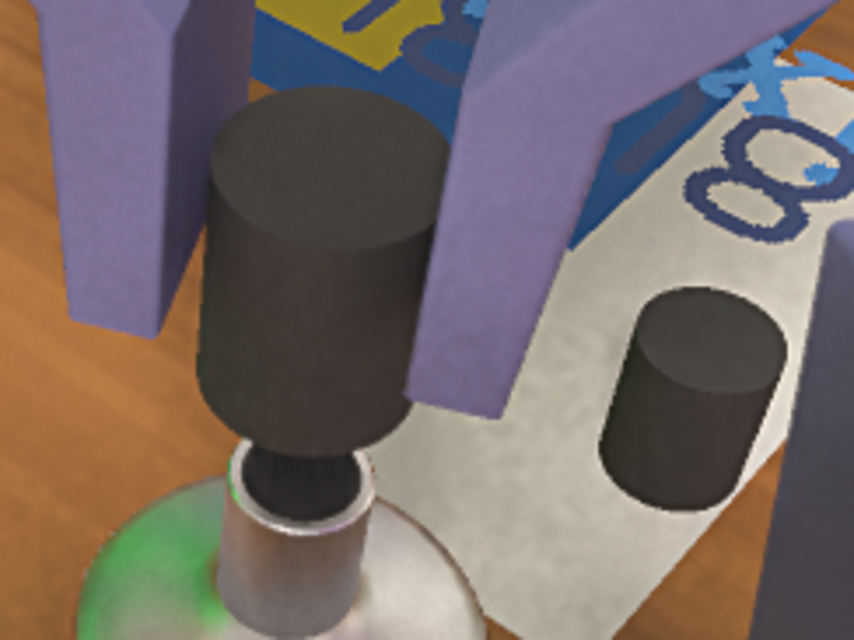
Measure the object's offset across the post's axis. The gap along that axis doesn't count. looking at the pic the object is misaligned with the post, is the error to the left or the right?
to the left
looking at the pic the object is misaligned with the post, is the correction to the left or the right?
to the right
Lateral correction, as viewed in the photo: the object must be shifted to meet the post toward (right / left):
Right
